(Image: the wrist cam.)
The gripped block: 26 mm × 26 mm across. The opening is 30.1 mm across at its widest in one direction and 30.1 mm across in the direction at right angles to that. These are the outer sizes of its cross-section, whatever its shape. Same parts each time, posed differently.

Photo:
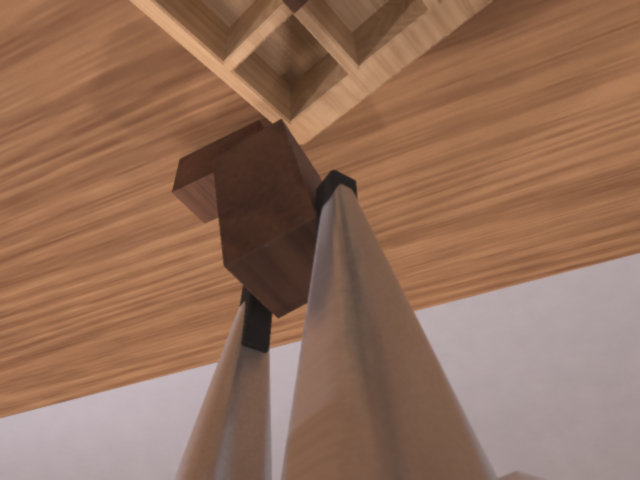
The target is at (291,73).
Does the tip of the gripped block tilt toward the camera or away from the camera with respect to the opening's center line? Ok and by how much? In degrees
8° away
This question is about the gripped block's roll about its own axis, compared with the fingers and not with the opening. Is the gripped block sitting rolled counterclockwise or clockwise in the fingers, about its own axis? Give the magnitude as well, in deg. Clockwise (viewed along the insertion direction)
31° clockwise
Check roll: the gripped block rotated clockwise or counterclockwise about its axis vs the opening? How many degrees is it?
15° clockwise
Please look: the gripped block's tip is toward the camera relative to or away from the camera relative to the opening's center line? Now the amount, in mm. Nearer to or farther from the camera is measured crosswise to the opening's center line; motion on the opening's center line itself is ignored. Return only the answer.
12.8 mm away
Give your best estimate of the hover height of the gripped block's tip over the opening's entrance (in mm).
38.6

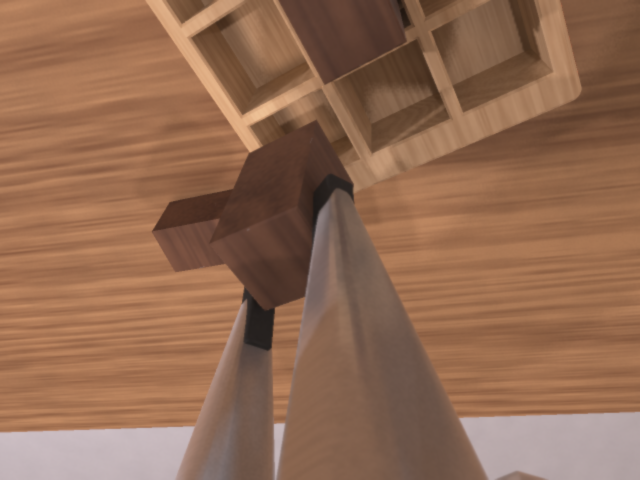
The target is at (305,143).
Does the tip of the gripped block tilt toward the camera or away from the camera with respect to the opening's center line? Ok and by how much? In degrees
0°
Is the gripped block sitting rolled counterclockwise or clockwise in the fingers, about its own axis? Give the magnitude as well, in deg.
28° clockwise
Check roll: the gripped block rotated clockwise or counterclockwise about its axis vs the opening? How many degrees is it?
0°
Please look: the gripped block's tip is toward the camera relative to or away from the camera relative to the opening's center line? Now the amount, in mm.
0.4 mm toward
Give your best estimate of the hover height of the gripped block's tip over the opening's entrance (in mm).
18.9

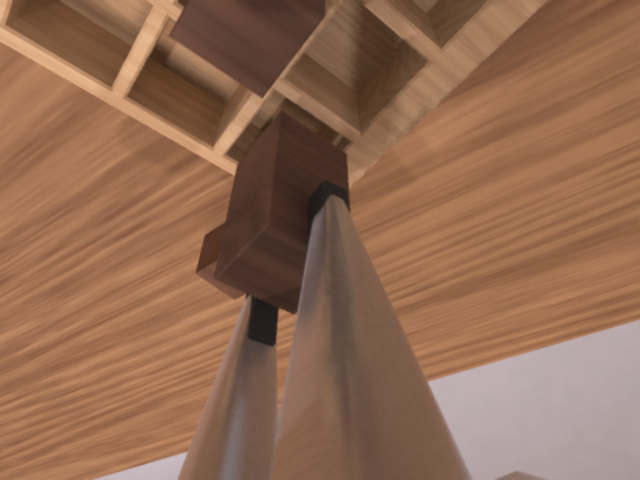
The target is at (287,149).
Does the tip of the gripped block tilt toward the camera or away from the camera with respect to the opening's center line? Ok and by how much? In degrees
0°
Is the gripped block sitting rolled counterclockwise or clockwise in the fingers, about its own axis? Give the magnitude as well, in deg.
6° clockwise
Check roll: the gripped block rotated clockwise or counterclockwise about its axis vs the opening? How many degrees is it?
0°
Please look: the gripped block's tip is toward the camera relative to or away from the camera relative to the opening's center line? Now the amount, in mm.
1.2 mm away
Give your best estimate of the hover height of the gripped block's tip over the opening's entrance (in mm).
3.0

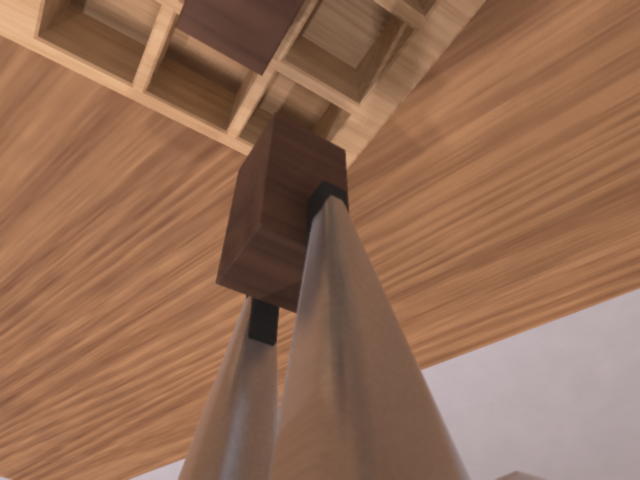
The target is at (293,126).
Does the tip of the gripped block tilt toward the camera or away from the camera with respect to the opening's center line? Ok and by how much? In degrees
0°
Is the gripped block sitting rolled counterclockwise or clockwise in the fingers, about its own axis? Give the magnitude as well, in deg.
0°
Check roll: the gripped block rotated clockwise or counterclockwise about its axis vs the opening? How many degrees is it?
0°
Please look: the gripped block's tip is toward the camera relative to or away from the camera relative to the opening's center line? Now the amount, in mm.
0.0 mm
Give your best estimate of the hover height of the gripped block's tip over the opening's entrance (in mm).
20.1

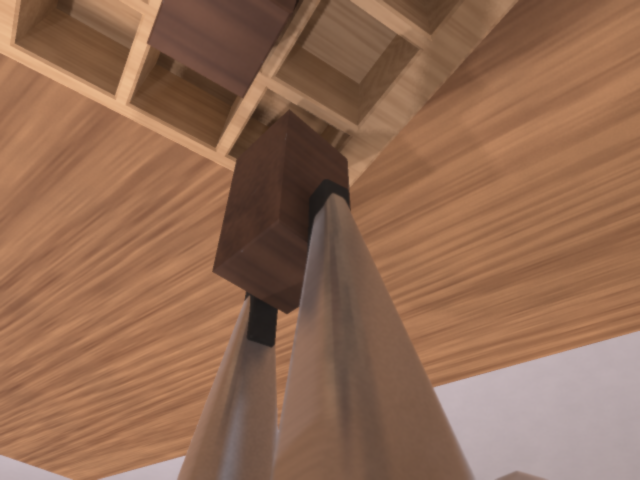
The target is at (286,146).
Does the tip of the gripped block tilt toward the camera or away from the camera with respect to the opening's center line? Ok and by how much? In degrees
2° away
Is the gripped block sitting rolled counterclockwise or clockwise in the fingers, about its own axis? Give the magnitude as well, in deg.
13° clockwise
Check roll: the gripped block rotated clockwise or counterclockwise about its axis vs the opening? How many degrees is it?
13° clockwise
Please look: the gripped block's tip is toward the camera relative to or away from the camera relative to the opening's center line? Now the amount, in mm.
1.0 mm away
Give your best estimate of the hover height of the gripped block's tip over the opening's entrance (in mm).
4.0

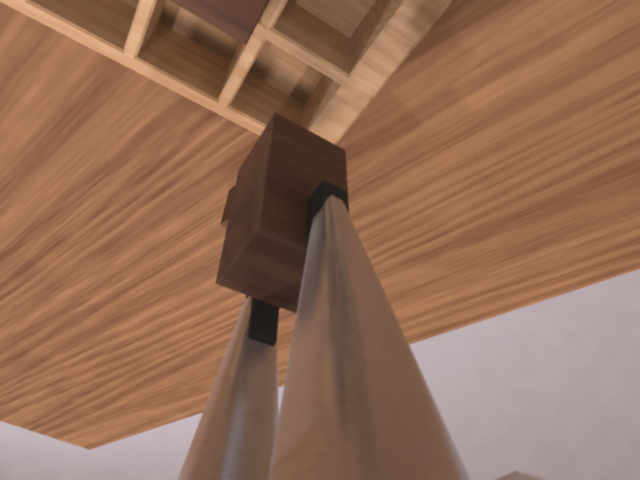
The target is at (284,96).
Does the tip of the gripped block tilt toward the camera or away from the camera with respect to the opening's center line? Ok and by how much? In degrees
4° away
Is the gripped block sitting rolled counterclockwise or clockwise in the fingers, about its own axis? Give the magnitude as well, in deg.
0°
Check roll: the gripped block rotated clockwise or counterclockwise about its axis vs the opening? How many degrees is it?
0°
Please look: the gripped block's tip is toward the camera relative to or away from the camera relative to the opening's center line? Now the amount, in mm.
4.9 mm away
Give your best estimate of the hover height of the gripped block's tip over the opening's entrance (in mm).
28.2

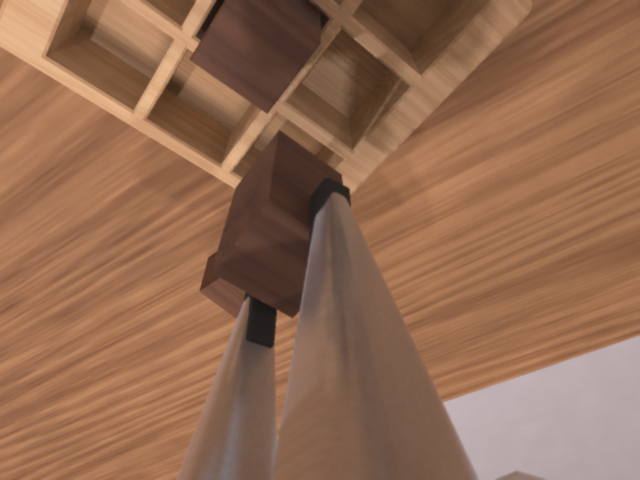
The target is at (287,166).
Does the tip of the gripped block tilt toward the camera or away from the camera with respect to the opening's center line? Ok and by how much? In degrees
7° away
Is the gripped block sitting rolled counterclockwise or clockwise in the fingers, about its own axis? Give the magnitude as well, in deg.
5° clockwise
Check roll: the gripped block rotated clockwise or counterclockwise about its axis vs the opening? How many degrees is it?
0°
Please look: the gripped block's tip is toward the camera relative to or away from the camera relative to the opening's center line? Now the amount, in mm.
3.7 mm toward
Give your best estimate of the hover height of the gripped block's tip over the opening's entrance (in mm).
15.6

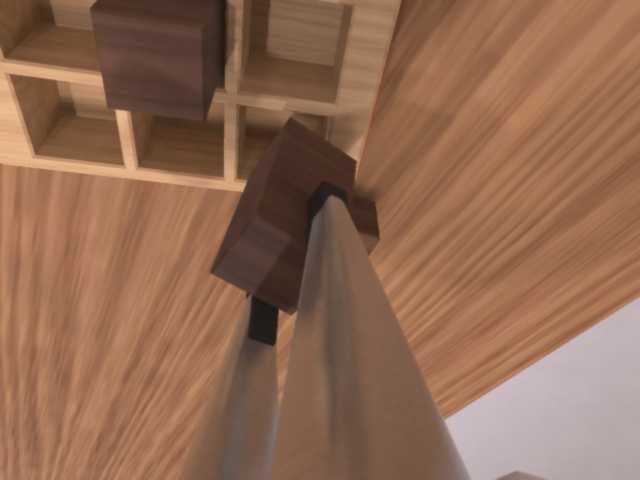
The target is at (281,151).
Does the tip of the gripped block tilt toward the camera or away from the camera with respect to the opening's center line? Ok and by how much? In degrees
4° away
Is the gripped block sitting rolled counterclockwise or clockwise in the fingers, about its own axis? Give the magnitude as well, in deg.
2° clockwise
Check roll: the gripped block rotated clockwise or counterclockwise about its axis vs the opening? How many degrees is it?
25° clockwise
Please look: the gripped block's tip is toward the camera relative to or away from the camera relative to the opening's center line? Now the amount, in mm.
0.9 mm away
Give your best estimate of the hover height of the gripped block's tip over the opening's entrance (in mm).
6.5
